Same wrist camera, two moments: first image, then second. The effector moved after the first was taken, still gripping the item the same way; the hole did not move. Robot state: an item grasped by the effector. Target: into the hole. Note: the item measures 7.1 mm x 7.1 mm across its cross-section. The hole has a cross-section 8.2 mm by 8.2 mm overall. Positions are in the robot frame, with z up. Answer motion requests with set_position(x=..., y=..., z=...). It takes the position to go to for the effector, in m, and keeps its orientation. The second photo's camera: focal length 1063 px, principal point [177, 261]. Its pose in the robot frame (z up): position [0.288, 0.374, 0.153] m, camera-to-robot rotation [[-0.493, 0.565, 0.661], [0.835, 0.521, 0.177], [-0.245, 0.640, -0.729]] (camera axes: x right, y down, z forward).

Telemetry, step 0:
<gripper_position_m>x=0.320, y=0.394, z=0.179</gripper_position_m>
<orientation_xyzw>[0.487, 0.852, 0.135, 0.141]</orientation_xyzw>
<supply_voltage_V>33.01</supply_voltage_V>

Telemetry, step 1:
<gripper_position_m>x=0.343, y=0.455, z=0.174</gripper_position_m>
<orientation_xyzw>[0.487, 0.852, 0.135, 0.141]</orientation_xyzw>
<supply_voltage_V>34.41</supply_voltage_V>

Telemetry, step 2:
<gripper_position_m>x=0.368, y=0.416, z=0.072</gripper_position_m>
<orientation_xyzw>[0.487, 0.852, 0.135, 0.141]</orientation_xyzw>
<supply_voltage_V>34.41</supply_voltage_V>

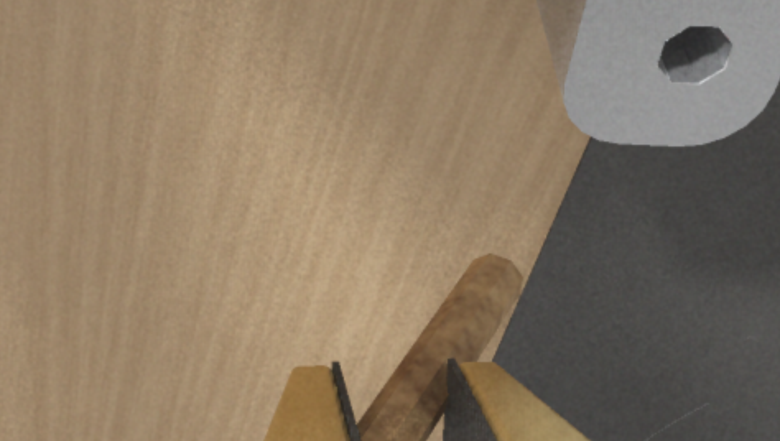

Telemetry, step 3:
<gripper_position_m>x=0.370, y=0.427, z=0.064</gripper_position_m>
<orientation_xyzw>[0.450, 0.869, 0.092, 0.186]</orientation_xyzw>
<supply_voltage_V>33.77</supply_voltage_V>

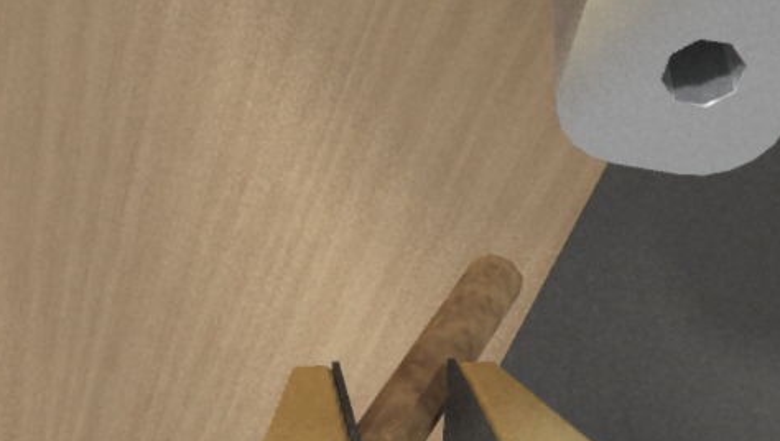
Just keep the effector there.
set_position(x=0.370, y=0.427, z=0.064)
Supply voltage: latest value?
33.77 V
